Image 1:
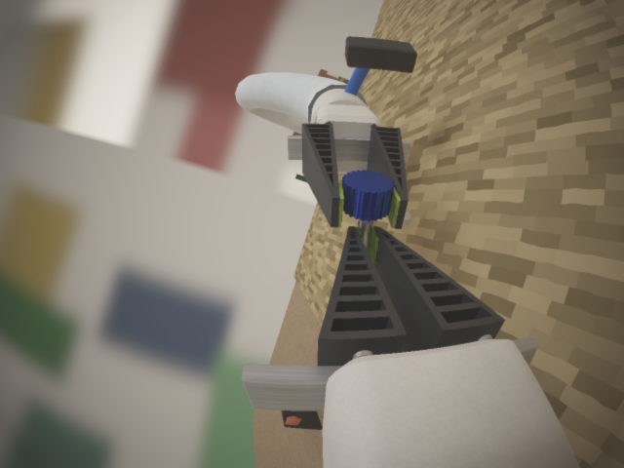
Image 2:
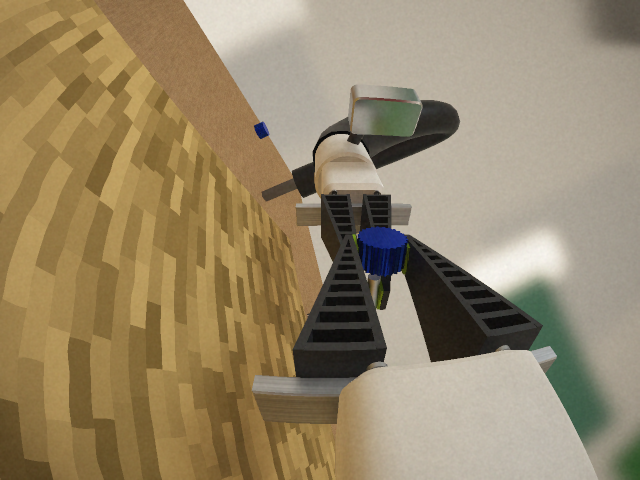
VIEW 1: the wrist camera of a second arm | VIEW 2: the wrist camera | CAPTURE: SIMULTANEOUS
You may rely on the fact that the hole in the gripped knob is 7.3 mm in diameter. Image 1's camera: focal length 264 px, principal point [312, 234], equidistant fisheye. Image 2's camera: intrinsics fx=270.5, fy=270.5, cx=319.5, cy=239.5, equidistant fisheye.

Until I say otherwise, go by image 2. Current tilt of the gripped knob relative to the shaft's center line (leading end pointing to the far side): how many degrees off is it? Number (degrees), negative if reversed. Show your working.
Leading end at [379, 262]
10 mm back along its center line: [381, 245]
If it were straight, that would be at [381, 246]
The difference has a component of 0.2 px to the far side
At about 0.94 px/mm, that's 0.2 / 0.94 = 0.2 mm
Its tail end leans asin(0.2 / 10) = 1° that way, so its leading end points to the near side
Answer: -1
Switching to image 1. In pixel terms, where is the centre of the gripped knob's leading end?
[365, 207]
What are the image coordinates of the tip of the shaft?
[367, 221]
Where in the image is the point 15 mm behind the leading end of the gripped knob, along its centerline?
[368, 180]
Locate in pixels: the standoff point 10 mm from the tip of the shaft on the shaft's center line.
[369, 204]
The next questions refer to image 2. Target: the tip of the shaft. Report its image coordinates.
[374, 276]
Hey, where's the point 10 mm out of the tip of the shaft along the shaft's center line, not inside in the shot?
[376, 260]
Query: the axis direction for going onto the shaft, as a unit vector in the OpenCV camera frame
[0.01, 0.88, 0.47]
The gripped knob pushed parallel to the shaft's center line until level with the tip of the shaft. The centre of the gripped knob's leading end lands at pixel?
[378, 276]
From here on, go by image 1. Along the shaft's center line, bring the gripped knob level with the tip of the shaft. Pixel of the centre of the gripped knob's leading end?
[363, 221]
